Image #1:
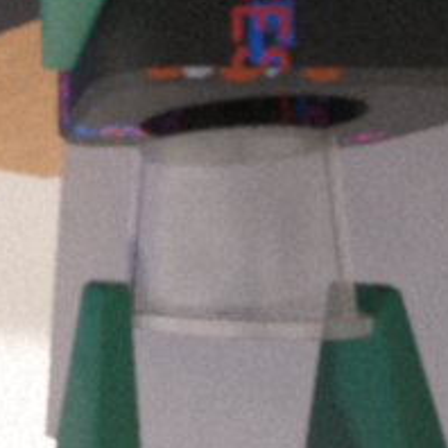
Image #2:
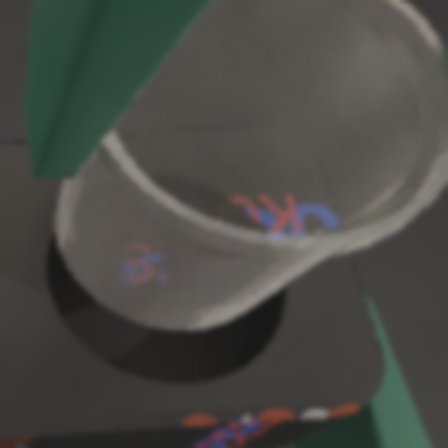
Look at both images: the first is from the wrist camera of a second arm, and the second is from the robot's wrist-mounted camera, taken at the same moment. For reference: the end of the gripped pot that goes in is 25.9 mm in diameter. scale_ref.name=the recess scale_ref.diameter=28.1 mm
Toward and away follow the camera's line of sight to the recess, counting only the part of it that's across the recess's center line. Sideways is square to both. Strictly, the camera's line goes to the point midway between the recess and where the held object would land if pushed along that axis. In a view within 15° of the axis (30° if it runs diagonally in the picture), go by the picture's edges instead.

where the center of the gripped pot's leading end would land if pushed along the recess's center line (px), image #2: (158, 240)
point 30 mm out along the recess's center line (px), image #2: (296, 108)
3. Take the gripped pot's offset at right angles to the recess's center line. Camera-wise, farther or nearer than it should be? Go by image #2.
Farther
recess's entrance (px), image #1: (245, 121)
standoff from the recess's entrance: 2.6 mm
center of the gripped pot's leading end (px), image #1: (229, 146)
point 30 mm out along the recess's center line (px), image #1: (246, 343)
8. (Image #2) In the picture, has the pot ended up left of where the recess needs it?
Yes
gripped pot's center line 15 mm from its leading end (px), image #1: (230, 251)
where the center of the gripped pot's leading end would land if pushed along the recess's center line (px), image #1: (229, 128)
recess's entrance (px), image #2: (164, 274)
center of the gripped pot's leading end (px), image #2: (166, 229)
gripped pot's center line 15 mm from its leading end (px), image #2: (221, 153)
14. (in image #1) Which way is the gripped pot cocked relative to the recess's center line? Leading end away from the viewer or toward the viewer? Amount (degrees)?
0°
